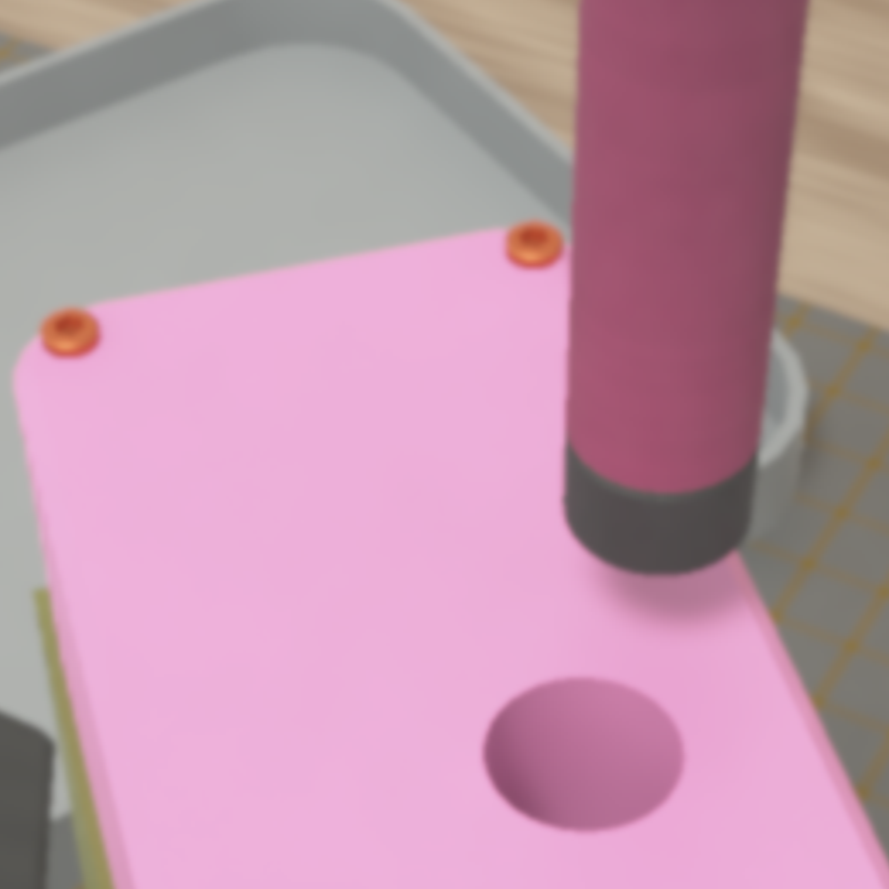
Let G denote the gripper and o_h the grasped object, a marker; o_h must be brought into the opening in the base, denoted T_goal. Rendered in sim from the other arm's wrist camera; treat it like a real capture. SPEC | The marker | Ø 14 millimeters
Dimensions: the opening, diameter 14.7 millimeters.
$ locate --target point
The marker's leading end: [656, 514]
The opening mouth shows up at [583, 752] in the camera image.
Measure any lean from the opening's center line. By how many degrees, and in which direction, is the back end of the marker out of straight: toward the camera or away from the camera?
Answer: 1.8°, toward the camera

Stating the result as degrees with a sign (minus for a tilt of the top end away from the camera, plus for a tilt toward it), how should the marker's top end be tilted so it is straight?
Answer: -1.8°

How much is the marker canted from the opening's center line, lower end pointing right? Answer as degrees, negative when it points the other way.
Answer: -0.5

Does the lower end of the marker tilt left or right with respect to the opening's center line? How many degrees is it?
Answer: Left, 0.5°

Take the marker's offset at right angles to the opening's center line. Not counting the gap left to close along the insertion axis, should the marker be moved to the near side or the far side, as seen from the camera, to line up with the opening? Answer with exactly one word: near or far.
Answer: near
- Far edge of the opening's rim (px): [587, 677]
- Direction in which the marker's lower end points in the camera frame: [0.03, 0.66, 0.75]
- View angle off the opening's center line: 39.9°
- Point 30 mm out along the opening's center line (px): [593, 455]
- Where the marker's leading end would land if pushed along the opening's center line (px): [651, 606]
